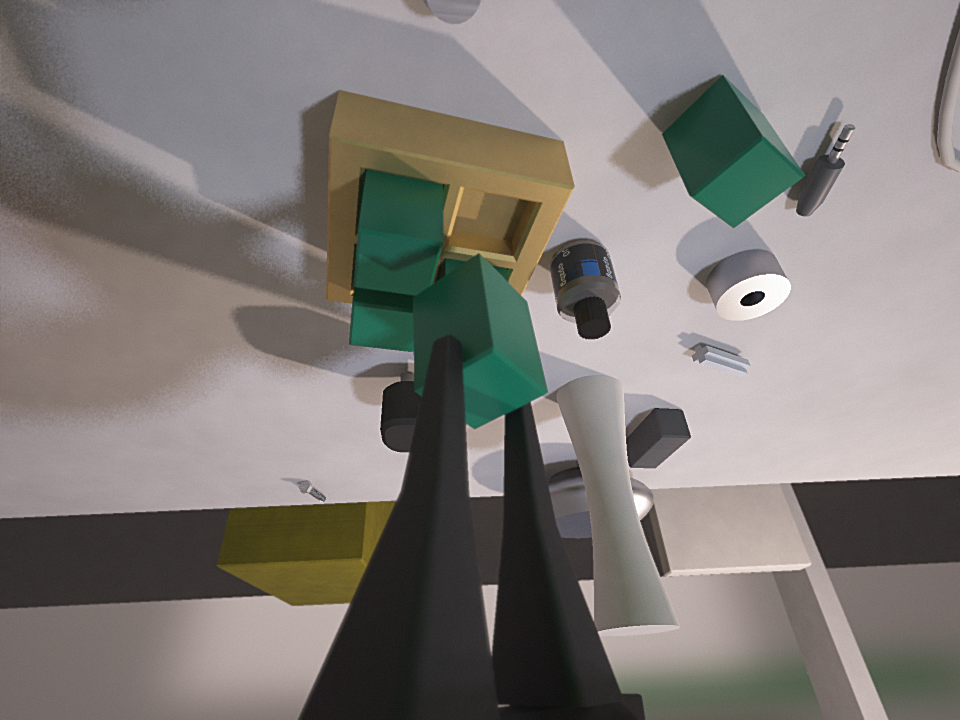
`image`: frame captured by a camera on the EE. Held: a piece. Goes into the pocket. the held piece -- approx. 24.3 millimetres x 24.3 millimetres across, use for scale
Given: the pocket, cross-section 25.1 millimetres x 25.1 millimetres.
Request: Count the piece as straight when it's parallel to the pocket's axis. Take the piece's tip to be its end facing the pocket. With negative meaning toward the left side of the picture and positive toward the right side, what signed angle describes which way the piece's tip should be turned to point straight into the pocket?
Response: +3.2°
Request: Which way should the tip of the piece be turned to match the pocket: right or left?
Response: Right
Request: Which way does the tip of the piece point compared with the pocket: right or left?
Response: Left
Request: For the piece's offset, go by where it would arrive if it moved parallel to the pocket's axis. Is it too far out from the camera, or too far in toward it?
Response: Too far in toward the camera, 6 mm.
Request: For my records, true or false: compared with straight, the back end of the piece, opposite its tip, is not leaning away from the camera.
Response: True
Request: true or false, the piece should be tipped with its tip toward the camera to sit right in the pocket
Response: true
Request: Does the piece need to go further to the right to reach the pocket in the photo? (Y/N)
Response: Y
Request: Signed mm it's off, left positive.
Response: 8 mm
